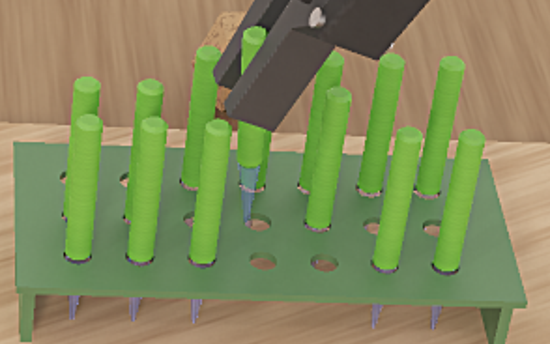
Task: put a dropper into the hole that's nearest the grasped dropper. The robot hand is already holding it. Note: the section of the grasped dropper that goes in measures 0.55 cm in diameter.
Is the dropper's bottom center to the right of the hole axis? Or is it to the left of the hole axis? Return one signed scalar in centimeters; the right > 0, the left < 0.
-0.29
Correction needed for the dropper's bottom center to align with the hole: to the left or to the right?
Right
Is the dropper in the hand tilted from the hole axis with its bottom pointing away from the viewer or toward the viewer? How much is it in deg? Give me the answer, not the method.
Away, 6°
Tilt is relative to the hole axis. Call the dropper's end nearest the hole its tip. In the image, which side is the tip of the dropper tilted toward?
Right
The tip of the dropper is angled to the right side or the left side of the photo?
It is angled to the right side.
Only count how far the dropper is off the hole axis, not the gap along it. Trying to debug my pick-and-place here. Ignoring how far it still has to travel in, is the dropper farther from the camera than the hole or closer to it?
Closer
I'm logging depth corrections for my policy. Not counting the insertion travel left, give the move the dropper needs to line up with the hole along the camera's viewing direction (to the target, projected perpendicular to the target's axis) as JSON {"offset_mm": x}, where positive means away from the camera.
{"offset_mm": 2.9}
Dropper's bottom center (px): (246, 222)
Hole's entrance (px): (257, 221)
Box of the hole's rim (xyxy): [243, 213, 271, 230]
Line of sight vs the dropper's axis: 46°
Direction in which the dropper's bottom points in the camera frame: [-0.03, 0.74, 0.67]
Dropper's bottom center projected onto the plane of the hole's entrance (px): (245, 227)
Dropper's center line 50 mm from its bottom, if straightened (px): (269, 60)
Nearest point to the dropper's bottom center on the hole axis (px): (258, 216)
